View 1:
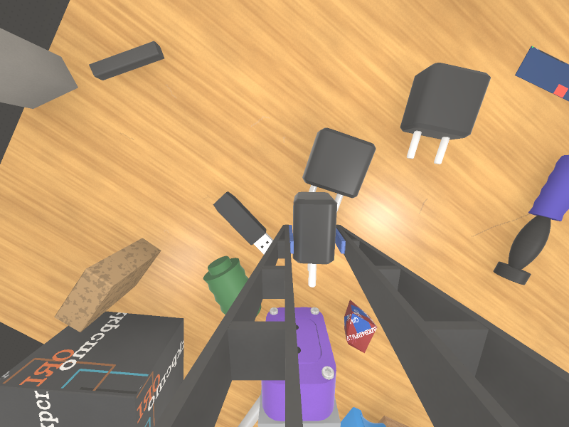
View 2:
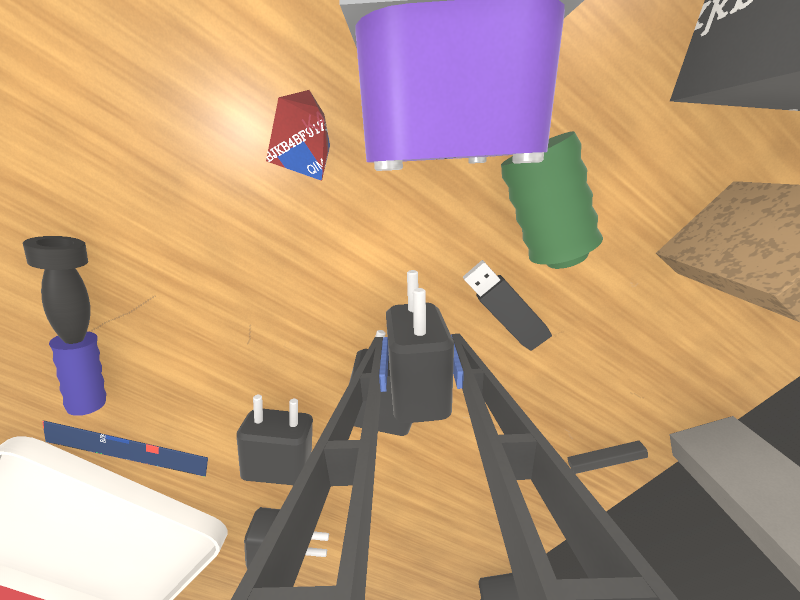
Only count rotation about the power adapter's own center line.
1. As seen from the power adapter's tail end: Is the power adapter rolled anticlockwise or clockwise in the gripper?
clockwise
